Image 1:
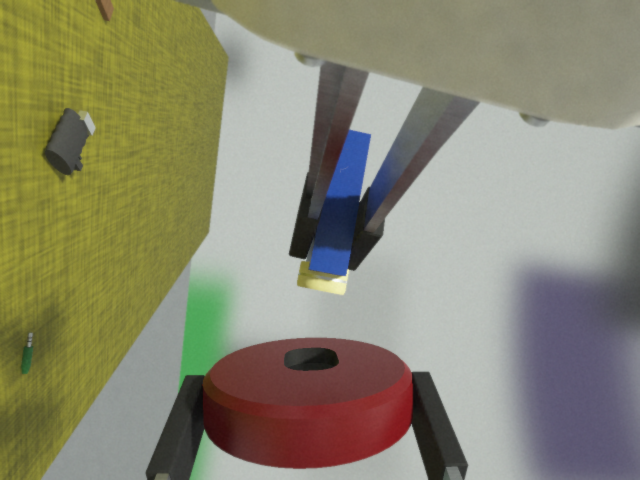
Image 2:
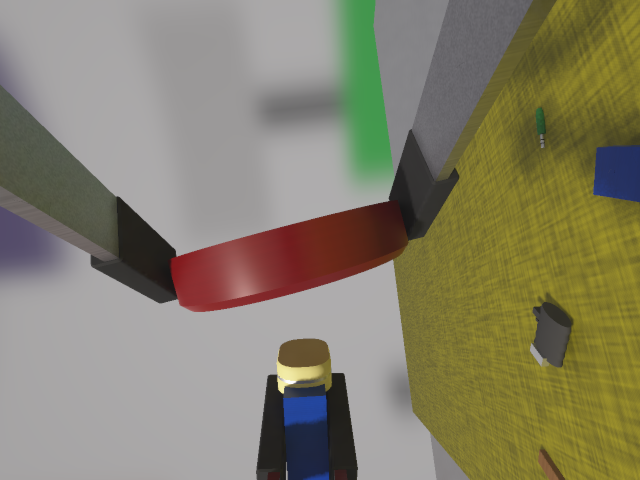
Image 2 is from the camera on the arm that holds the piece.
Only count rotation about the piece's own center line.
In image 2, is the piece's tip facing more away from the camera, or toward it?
toward
